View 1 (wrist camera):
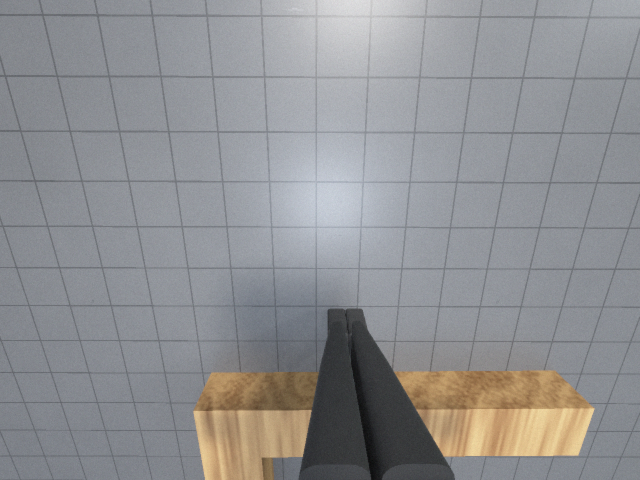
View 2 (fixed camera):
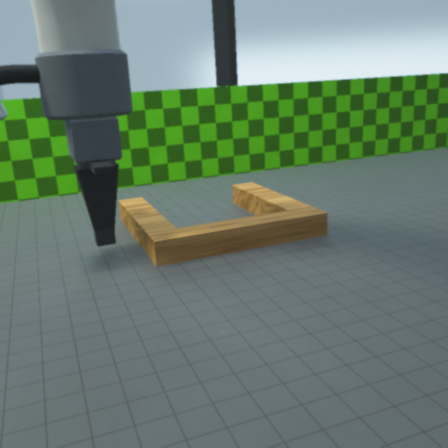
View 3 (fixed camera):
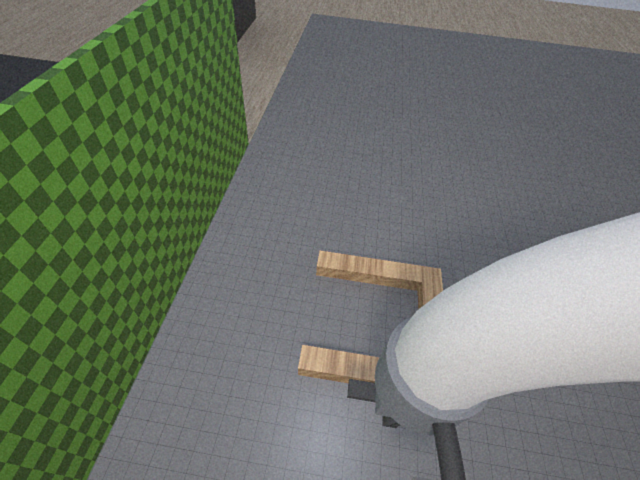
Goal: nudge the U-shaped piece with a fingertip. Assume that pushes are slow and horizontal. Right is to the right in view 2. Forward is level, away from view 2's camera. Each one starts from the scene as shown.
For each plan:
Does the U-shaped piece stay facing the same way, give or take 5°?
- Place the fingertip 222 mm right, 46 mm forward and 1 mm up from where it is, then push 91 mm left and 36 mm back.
No.
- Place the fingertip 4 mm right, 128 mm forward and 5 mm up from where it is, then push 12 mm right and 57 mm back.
No.
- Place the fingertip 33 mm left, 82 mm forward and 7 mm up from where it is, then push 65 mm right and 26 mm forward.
No.
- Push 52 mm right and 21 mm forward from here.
Yes.
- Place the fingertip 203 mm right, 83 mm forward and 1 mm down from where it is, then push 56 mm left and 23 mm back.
Yes.
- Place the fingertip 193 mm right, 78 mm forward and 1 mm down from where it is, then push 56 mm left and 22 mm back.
Yes.
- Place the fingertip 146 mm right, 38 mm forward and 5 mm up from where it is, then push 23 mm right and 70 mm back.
No.
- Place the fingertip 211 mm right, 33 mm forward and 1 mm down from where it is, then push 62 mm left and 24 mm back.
No.
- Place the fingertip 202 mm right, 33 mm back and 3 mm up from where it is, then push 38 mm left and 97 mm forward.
No.
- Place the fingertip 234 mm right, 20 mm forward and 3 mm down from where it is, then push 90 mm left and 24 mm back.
No.
